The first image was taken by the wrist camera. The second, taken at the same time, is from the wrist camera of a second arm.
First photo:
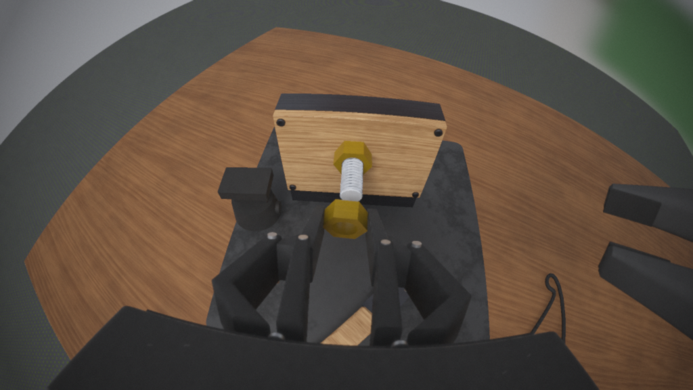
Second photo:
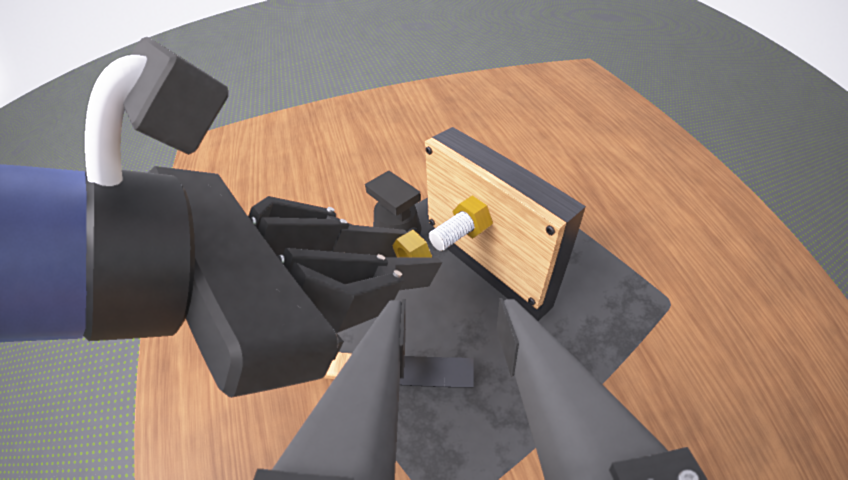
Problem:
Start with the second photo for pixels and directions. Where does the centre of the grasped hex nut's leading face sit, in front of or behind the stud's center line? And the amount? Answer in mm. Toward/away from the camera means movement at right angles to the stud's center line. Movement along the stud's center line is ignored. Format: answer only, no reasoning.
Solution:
behind, 2 mm

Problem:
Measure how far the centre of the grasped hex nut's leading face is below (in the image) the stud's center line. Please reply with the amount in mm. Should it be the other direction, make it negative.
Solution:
-2
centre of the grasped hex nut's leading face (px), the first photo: [346, 211]
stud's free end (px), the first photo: [351, 196]
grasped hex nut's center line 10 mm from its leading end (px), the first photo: [345, 224]
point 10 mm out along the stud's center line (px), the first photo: [350, 208]
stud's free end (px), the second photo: [436, 241]
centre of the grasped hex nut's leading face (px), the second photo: [420, 248]
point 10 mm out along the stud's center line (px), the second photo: [425, 248]
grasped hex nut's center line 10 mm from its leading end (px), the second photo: [409, 255]
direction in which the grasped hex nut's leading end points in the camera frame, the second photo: [0.80, -0.47, 0.39]
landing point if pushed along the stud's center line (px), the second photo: [433, 240]
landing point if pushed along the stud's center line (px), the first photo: [347, 196]
